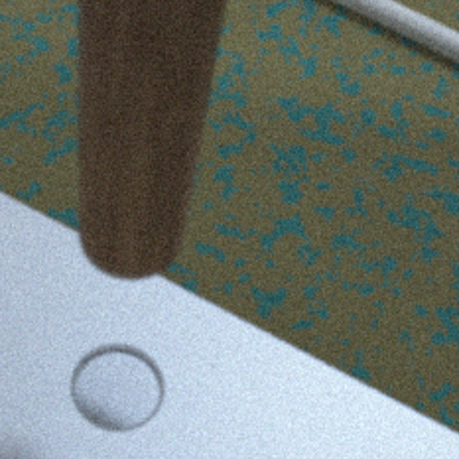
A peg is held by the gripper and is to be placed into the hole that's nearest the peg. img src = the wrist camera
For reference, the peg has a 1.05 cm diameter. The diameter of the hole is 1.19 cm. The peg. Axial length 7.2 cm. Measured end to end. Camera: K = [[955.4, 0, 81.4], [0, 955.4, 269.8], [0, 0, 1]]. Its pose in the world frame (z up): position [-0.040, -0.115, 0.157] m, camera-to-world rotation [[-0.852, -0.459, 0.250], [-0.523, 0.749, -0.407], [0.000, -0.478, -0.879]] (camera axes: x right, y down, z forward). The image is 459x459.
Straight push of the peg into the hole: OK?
Yes. It's lined up and straight, so slide it straight in.
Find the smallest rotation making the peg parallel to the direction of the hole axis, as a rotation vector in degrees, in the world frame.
[0, 0, 0]
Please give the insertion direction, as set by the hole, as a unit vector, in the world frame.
[0.00, 0.00, -1.00]
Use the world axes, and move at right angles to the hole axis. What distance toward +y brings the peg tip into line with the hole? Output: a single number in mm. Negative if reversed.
0.0
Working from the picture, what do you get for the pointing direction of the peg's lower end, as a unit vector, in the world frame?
[0.00, 0.00, -1.00]
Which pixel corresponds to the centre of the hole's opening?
(117, 386)
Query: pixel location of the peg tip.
(131, 234)
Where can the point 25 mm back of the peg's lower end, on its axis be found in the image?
(145, 69)
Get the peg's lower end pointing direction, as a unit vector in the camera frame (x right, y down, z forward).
[0.00, 0.48, 0.88]
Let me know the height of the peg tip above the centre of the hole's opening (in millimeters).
41.3 mm
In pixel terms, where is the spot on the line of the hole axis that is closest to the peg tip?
(131, 234)
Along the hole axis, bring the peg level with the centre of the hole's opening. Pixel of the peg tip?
(117, 386)
